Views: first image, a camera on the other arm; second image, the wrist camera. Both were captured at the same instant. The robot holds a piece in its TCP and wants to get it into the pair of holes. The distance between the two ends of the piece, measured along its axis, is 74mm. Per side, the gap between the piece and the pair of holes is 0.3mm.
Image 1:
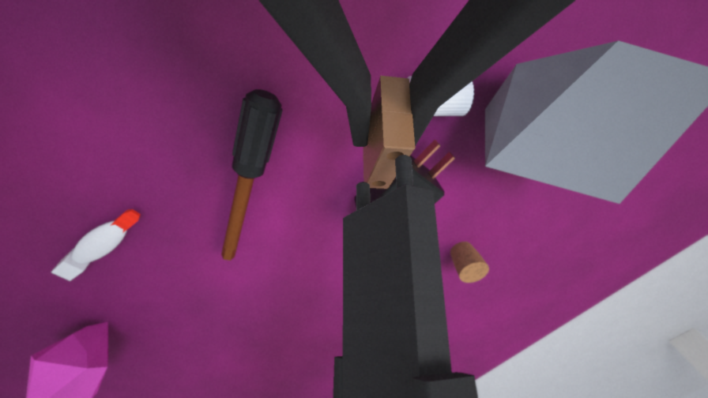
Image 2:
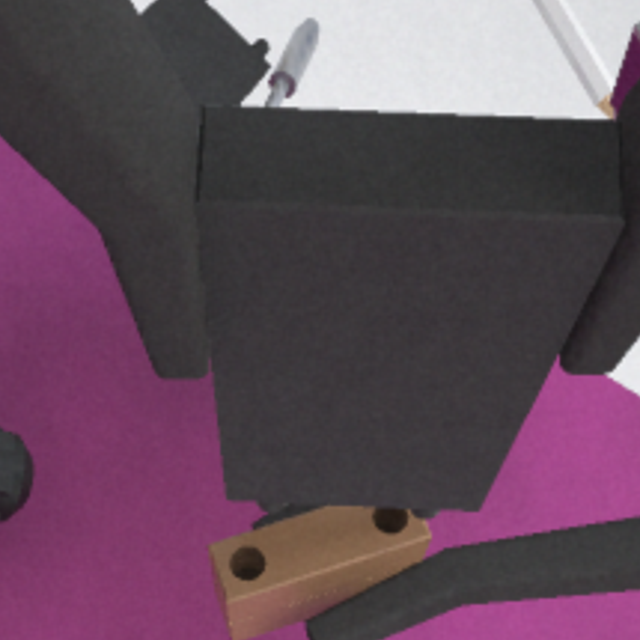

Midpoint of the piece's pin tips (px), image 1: (381, 171)
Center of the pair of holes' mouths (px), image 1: (386, 171)
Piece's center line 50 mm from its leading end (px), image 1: (389, 358)
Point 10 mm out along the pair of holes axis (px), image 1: (387, 200)
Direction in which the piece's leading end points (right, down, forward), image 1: [-0.01, -0.94, 0.33]
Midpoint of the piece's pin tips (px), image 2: (347, 502)
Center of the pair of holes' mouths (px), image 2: (319, 540)
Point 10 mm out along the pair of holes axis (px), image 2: (322, 515)
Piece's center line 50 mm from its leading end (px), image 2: (381, 318)
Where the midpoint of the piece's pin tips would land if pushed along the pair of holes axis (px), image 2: (346, 509)
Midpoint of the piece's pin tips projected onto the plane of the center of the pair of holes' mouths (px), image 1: (380, 163)
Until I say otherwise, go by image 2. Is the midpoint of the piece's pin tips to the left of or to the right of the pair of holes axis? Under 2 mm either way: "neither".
Right
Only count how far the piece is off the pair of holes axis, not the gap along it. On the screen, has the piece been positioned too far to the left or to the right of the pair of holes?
It has been positioned too far to the right.
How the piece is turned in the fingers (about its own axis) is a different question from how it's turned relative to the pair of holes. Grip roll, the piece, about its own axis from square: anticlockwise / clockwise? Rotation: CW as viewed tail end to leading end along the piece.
Clockwise
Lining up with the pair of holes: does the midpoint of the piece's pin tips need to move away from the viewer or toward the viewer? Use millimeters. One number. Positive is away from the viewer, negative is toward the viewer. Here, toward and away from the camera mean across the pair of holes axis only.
-4.9
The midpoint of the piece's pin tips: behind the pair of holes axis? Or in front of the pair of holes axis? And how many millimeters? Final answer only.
Behind, 4.9 mm
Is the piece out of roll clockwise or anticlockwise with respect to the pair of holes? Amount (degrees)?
Clockwise, 21°
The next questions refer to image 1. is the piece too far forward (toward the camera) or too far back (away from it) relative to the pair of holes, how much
too far forward, 5.5 mm
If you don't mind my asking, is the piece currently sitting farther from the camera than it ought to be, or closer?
closer
